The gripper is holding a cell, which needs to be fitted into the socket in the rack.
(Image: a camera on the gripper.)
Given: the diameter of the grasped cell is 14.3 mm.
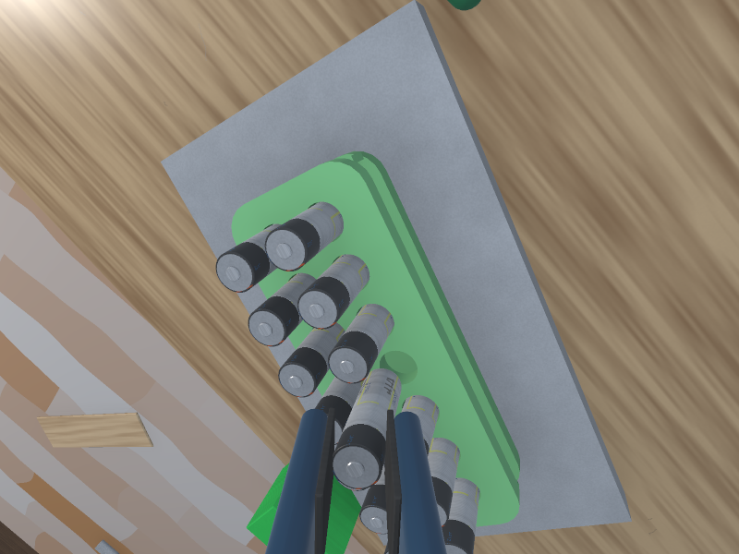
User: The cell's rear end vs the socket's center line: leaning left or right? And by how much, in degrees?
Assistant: right, 3°
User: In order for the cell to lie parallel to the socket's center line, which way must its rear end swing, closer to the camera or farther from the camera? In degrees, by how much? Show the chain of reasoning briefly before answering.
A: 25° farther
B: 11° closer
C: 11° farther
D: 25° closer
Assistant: Tip at [382, 385]
50 mm back along its center line: [355, 467]
If it were straight, that would be at [335, 487]
The difference has a component of 23.9 px closer to the camera
At about 2.52 px/mm, that's 23.9 / 2.52 = 9.5 mm
Its rear end leans asin(9.5 / 50) = 11° that way, so its tip points farther from the camera
=> C
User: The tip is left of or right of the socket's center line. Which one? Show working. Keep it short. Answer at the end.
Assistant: Tip at [382, 385], socket at [398, 367]
Gap along the axis ≈ 10.9 mm
Pushed straight in, it lands at [390, 369]
Its miss has a component of 6.7 px left
Scale that way ≈ 2.55 px/mm
Offset = 6.7 / 2.55 = 2.6 mm
=> left
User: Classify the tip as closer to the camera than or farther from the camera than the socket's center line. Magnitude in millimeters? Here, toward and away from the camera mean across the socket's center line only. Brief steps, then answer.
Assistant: Tip at [382, 385], socket at [398, 367]
Gap along the axis ≈ 10.9 mm
Pushed straight in, it lands at [390, 369]
Its miss has a component of 5.3 px farther from the camera
Scale that way ≈ 2.07 px/mm
Offset = 5.3 / 2.07 = 2.6 mm
=> farther, 2.6 mm
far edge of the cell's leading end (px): [376, 401]
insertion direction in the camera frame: [0.29, -0.37, 0.88]
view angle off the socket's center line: 36°
